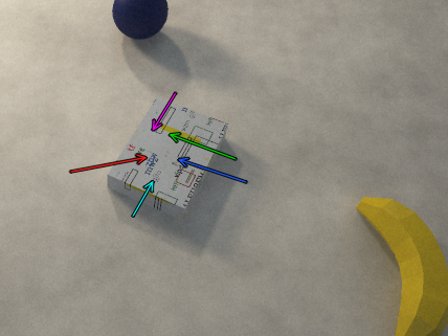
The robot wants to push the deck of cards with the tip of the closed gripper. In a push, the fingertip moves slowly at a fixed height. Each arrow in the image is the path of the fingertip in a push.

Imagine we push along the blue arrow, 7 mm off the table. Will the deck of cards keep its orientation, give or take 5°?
Yes

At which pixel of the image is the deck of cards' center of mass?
(168, 155)

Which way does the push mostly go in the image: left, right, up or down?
left

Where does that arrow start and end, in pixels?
From (246, 182) to (179, 159)
